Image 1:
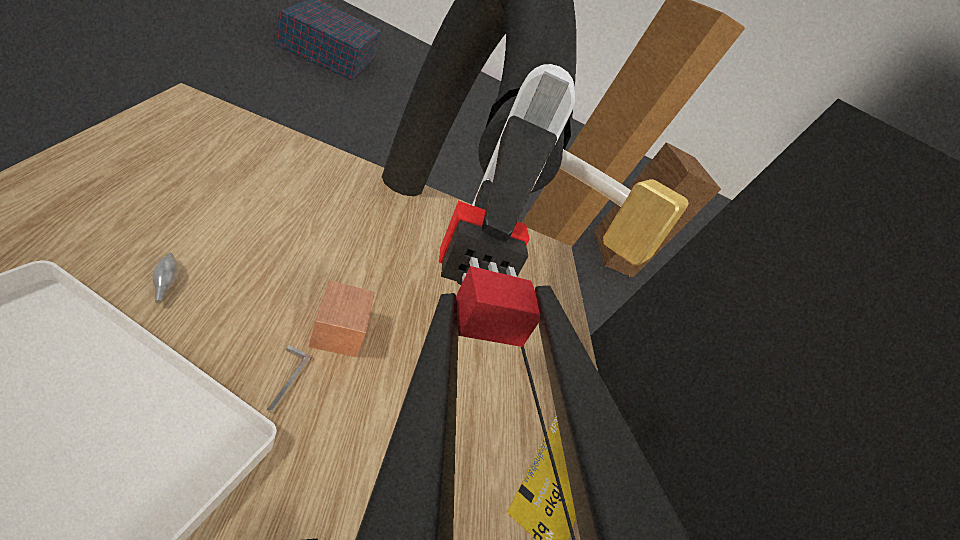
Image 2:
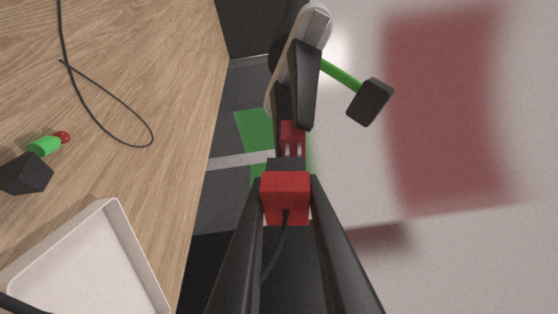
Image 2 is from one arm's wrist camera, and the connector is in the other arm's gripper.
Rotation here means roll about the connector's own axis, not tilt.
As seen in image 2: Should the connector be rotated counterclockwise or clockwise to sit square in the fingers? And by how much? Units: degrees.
Clockwise, 27 degrees
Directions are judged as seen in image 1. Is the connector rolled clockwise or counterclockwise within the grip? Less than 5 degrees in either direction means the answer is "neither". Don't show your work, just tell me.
Clockwise
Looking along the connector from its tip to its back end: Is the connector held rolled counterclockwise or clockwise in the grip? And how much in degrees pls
Counterclockwise, 27 degrees
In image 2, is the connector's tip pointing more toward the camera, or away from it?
Toward
